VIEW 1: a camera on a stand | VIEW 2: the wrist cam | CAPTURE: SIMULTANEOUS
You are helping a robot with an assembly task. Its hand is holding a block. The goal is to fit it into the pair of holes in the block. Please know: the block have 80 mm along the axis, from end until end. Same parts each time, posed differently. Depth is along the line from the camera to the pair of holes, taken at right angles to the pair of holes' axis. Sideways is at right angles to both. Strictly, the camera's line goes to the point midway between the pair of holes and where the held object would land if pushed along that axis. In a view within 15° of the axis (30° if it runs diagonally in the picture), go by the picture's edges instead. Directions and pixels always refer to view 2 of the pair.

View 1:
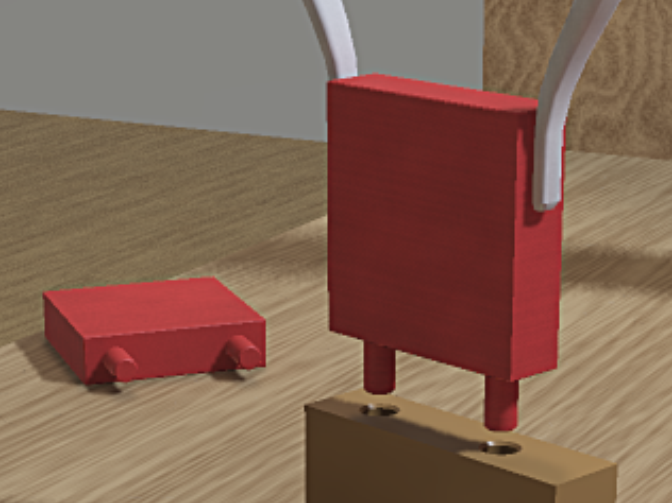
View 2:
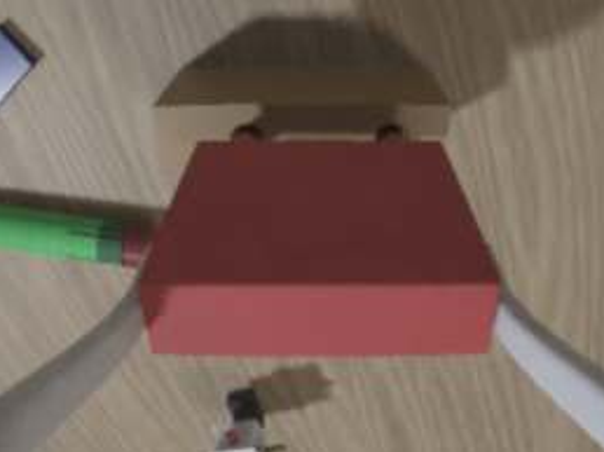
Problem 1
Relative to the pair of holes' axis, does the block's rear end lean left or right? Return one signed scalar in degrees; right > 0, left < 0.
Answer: 0

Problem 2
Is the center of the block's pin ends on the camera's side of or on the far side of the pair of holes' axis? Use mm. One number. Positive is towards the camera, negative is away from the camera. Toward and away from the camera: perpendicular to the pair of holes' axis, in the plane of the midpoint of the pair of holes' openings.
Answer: 0.0

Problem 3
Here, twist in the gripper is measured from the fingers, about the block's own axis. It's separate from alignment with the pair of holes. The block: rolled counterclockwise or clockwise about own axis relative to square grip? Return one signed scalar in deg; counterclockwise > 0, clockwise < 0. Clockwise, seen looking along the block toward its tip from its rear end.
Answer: 0

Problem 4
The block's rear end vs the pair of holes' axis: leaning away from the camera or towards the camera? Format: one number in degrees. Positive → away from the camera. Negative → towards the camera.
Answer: 0
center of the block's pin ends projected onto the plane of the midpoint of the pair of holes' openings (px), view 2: (319, 138)

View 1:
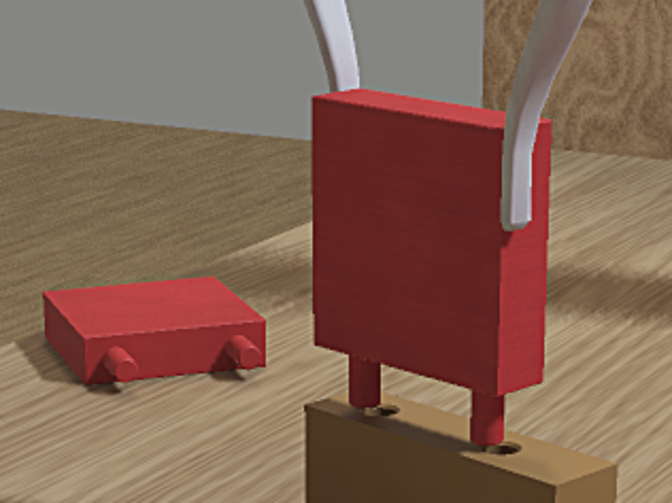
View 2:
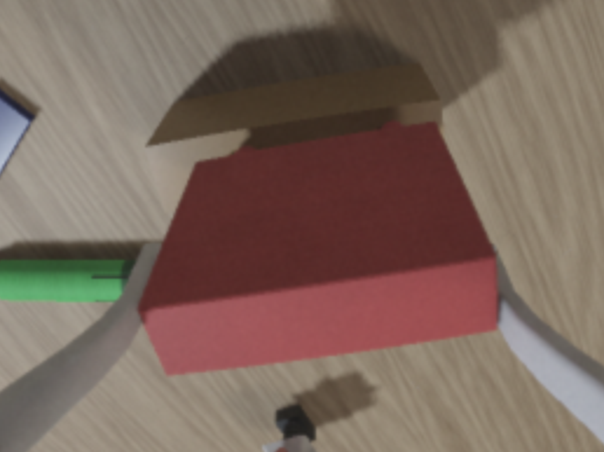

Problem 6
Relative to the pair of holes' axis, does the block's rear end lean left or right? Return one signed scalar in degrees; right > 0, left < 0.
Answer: 0

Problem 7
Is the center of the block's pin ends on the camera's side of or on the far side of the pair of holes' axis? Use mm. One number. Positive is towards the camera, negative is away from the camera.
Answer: 3.2

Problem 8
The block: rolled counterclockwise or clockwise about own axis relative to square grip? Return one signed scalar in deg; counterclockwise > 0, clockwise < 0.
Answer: 10

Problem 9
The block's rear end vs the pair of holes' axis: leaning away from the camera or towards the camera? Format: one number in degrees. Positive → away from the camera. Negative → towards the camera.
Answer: 0
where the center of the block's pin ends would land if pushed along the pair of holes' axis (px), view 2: (319, 143)

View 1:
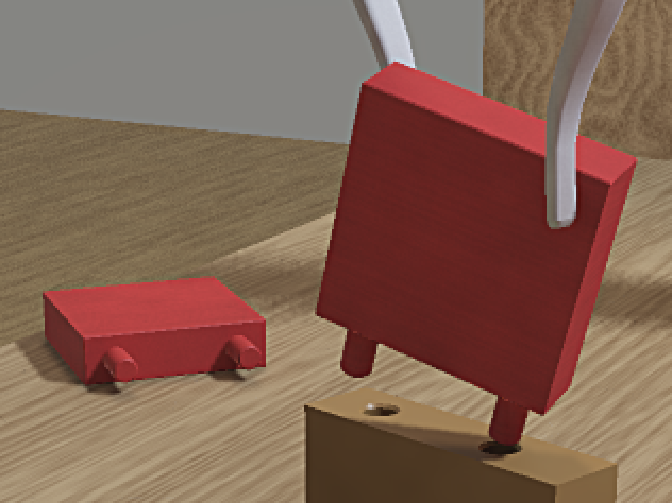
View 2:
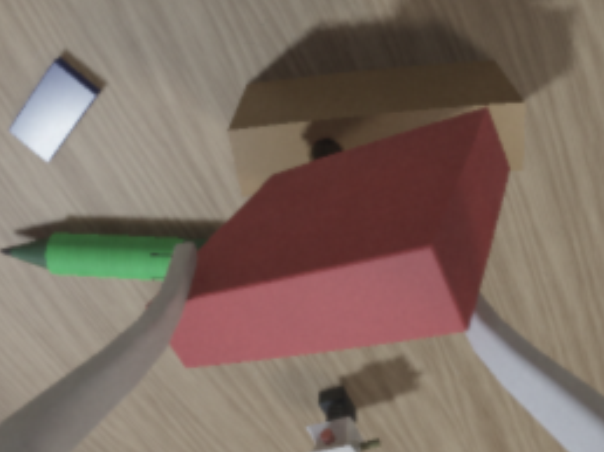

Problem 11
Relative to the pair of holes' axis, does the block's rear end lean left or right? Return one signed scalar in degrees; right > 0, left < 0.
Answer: -19

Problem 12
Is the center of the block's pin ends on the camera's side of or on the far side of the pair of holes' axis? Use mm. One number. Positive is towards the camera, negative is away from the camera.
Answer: 3.4

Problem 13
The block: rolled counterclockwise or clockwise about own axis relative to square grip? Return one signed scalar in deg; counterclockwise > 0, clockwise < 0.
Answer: 27

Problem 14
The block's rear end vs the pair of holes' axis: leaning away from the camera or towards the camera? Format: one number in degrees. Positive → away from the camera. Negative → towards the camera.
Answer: -5
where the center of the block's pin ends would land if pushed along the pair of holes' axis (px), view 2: (397, 136)

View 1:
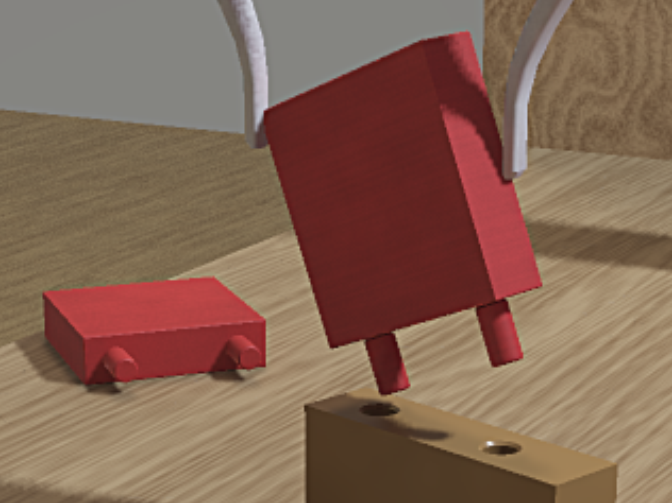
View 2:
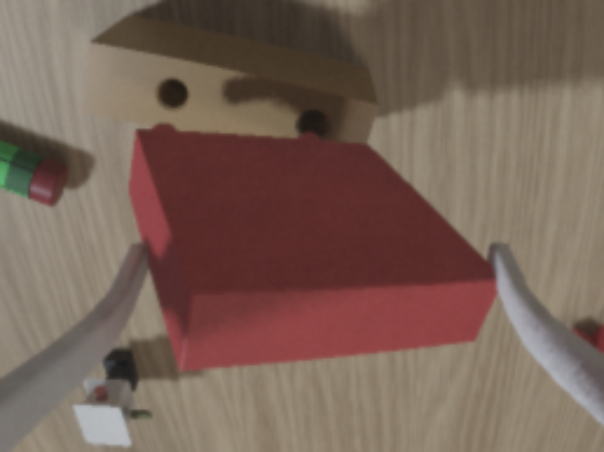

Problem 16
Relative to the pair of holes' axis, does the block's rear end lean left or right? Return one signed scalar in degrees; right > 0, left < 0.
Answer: 22

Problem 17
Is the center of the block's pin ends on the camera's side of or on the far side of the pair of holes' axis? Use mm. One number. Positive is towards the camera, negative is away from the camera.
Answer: -4.7

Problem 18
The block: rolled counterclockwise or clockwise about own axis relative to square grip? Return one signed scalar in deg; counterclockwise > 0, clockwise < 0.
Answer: -15
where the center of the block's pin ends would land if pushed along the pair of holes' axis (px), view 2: (242, 124)
